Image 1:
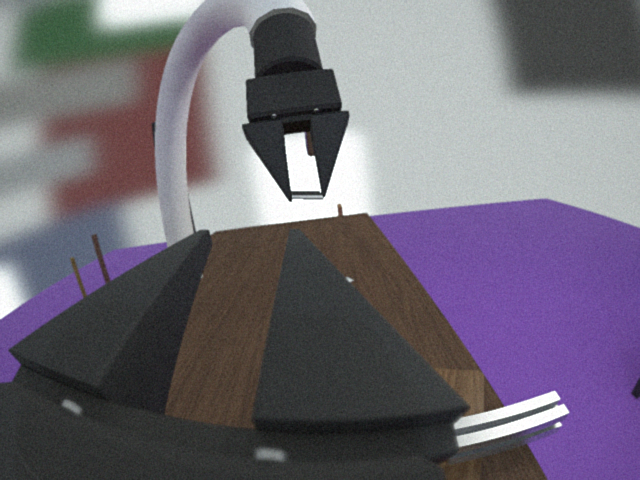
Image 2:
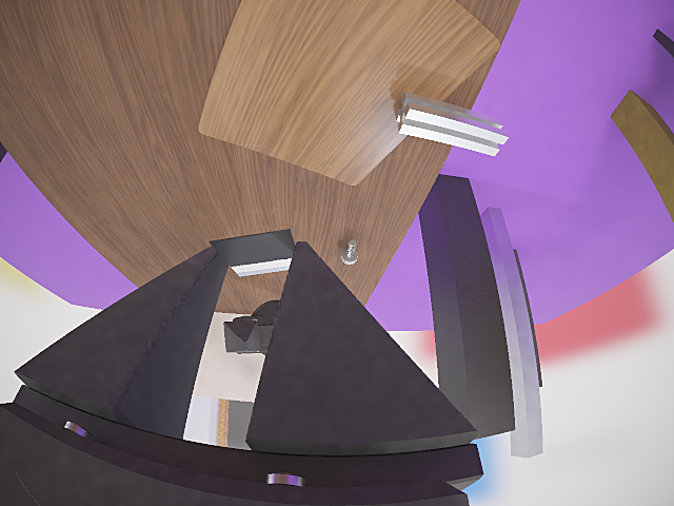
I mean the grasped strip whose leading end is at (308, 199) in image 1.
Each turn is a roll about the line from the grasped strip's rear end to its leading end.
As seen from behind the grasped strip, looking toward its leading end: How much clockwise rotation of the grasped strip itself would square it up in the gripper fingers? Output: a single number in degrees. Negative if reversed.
9
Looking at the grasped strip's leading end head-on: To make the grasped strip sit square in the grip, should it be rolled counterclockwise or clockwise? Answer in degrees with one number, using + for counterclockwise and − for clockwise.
9
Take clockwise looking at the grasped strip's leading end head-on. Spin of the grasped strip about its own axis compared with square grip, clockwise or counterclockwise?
clockwise
